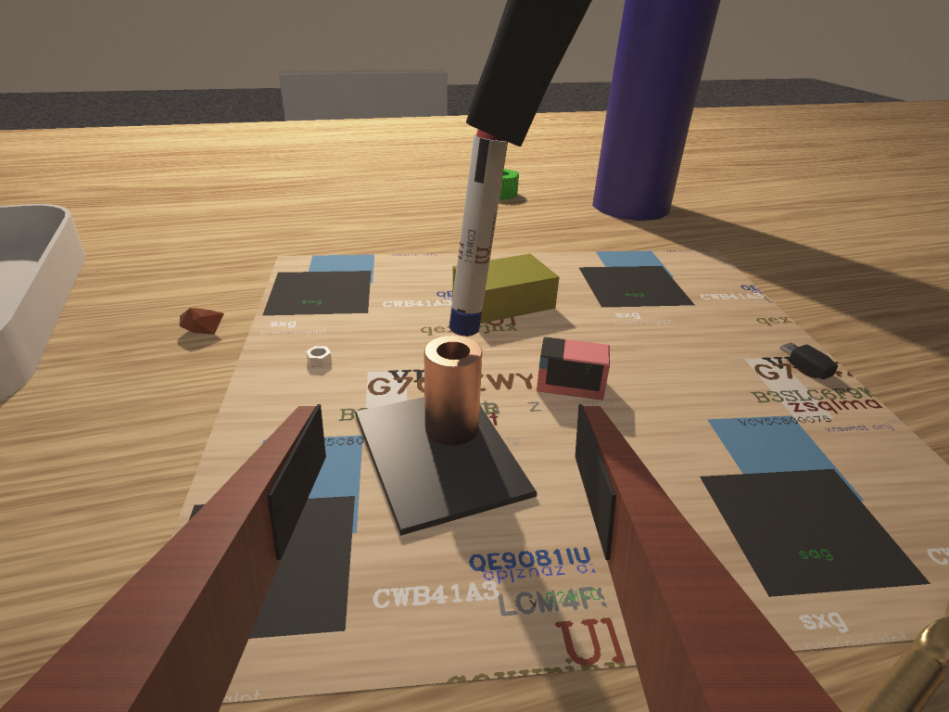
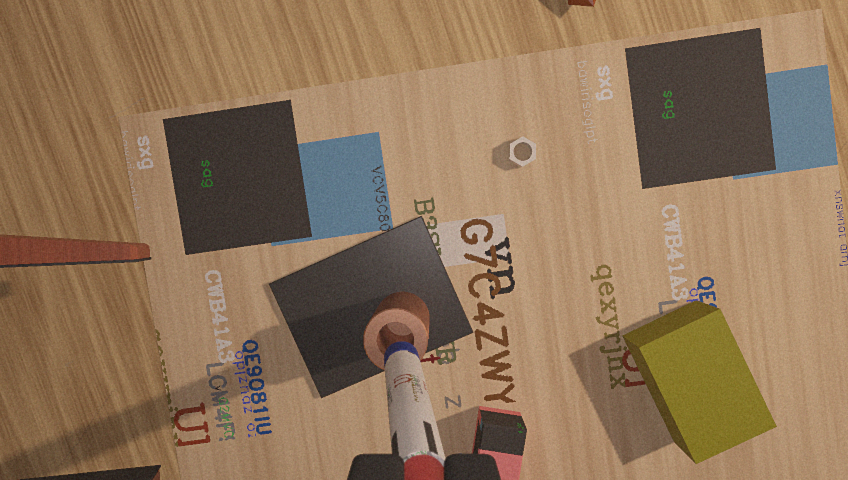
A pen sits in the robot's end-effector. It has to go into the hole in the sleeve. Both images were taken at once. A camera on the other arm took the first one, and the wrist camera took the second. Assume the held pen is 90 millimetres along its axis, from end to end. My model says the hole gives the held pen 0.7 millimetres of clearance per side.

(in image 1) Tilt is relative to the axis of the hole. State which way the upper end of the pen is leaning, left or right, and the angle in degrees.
Right, 6 degrees
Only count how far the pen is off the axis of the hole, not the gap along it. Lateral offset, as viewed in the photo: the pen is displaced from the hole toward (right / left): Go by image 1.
Right
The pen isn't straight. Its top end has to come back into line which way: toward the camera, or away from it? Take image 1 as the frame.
toward
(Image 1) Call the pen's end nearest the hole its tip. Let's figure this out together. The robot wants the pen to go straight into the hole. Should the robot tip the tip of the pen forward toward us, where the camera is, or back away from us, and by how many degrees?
Back away from us, 7 degrees.
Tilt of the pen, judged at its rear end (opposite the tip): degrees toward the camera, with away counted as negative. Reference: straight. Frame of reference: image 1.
-7°
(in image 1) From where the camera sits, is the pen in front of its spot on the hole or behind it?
behind
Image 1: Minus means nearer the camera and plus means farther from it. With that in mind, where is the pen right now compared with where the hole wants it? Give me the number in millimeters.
+2.1 mm
